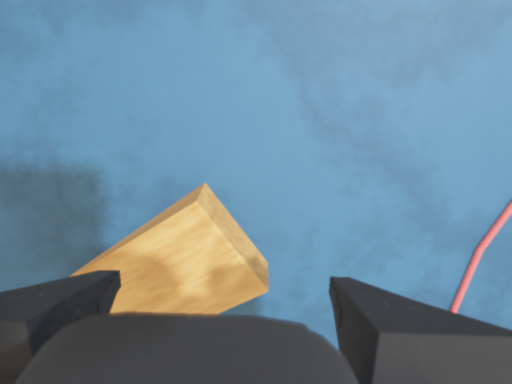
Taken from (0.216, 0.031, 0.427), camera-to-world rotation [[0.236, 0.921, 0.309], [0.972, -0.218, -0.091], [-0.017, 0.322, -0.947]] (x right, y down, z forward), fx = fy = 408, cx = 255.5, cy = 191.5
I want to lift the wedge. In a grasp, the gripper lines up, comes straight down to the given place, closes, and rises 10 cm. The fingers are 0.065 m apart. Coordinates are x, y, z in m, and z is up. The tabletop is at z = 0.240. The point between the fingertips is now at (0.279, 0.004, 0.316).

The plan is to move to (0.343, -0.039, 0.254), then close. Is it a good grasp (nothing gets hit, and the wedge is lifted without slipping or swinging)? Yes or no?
No

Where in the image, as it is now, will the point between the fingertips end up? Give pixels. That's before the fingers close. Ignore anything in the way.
(187, 340)

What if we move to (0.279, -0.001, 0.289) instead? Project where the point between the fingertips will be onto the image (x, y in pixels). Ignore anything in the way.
(217, 246)

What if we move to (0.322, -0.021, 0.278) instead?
(202, 330)

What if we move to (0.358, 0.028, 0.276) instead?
(327, 373)
